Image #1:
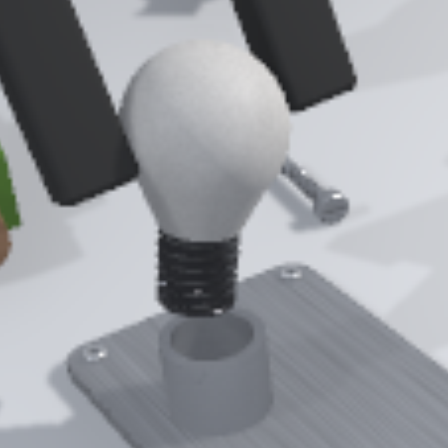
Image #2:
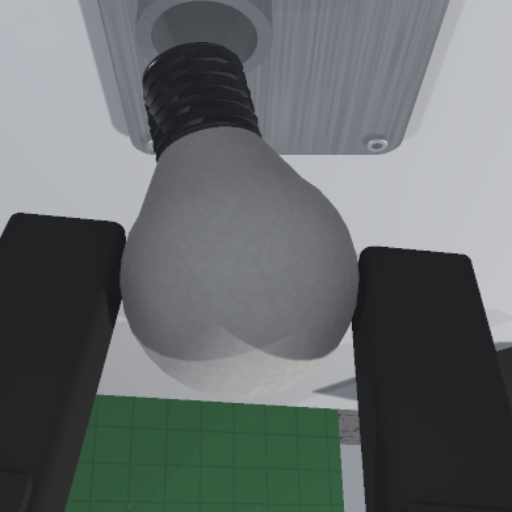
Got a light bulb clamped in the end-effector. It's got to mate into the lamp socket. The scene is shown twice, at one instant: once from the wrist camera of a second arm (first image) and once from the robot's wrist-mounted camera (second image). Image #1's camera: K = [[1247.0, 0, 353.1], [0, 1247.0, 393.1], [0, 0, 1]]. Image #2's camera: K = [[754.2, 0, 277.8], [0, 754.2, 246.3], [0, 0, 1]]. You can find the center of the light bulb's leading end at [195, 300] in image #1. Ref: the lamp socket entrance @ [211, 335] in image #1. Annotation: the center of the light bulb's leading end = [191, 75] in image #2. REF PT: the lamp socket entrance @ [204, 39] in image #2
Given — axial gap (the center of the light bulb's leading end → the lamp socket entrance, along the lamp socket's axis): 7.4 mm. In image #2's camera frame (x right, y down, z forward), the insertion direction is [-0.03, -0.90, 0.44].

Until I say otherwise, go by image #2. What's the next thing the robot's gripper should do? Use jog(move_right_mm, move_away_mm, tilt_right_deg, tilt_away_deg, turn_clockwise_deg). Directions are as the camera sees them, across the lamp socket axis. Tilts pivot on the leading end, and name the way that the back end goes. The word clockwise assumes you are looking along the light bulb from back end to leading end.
jog(1.6, 1.1, -12, 2, 0)
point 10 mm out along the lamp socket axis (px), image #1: [205, 287]
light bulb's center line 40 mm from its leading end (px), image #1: [208, 70]
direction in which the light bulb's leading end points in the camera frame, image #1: [-0.11, 0.86, 0.50]
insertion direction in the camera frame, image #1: [0.04, 0.79, 0.62]
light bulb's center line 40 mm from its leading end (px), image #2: [258, 353]
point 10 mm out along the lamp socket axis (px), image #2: [203, 97]
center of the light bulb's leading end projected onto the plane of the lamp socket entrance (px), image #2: [193, 33]
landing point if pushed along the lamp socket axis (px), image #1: [200, 335]
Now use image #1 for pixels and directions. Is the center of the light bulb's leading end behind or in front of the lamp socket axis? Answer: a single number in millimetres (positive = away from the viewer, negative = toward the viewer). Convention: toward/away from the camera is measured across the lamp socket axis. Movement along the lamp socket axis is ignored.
0
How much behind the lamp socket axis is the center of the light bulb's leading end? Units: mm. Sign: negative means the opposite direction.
0
